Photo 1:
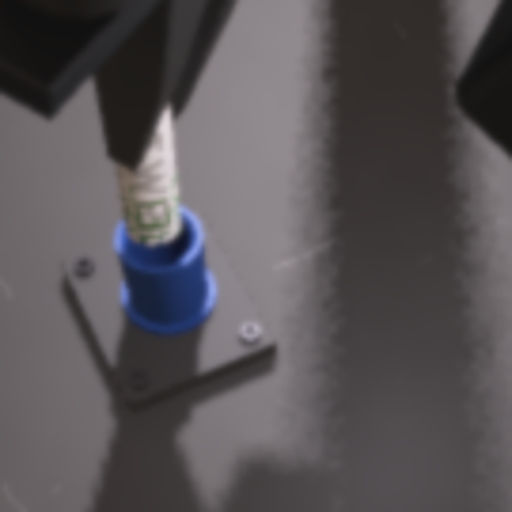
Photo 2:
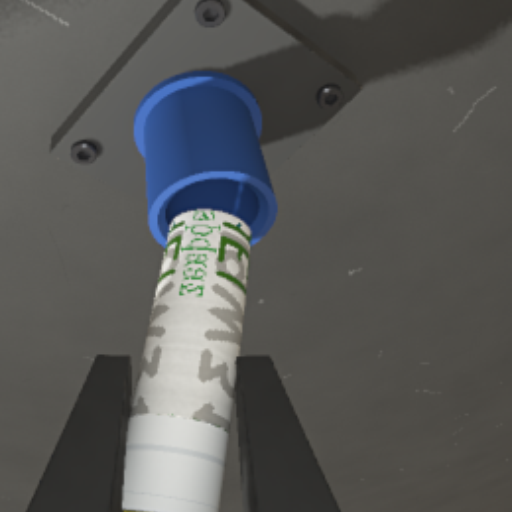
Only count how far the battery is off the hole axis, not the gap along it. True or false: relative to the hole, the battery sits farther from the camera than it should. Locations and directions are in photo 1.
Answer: True
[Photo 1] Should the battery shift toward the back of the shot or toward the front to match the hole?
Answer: Toward the front
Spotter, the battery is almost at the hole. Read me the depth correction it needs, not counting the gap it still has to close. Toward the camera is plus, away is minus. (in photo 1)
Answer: +1.6 mm
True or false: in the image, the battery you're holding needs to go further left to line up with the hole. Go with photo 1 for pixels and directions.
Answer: False
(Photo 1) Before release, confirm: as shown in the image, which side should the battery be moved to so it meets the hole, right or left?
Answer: Right
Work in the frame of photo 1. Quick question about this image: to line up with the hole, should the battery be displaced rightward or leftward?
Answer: It should be displaced rightward.
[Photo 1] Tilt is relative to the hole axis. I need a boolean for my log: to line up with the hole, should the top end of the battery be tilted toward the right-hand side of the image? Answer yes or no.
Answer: no
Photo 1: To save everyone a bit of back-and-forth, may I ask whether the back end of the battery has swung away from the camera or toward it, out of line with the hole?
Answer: Away
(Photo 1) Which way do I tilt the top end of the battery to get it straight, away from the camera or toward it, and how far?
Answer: Toward the camera, 15 degrees
